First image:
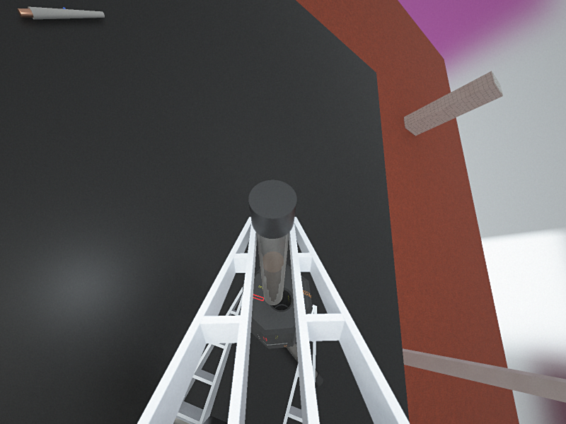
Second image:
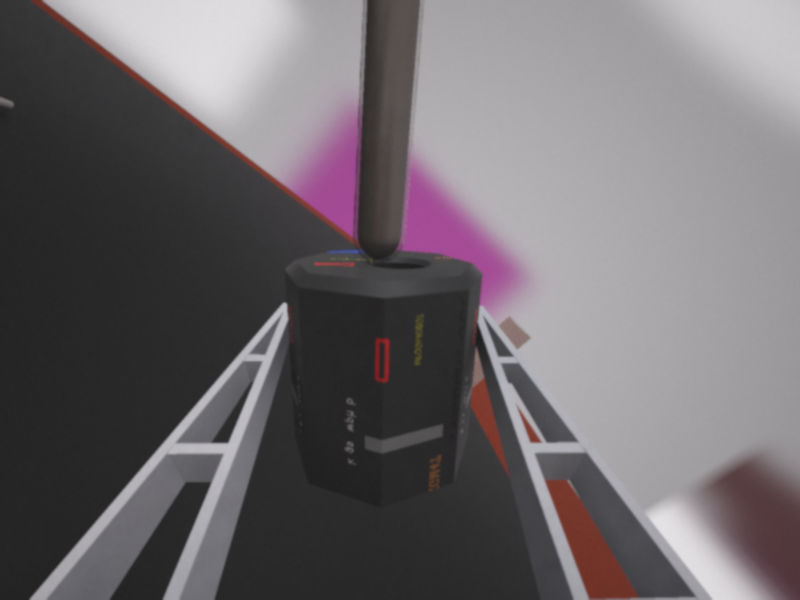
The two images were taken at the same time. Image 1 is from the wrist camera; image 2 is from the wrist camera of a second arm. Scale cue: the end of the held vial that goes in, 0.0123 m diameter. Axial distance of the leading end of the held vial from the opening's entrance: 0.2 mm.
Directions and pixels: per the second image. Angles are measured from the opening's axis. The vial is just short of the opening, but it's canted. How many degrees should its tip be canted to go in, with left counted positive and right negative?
-3.0°
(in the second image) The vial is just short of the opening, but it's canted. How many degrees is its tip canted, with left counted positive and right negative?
+3.0°
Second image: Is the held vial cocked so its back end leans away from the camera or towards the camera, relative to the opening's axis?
towards
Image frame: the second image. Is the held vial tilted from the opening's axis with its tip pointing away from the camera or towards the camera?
away
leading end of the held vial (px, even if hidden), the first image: [273, 297]
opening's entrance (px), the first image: [281, 299]
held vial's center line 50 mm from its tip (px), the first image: [273, 269]
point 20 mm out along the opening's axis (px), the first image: [280, 288]
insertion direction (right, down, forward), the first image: [0.01, 0.60, 0.80]
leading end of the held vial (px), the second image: [377, 261]
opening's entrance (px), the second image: [398, 262]
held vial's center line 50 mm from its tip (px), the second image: [392, 17]
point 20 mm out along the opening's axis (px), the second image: [401, 176]
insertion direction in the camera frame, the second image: [-0.03, 0.96, 0.27]
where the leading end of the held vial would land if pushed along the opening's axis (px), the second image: [377, 262]
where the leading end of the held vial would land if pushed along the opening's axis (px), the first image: [273, 297]
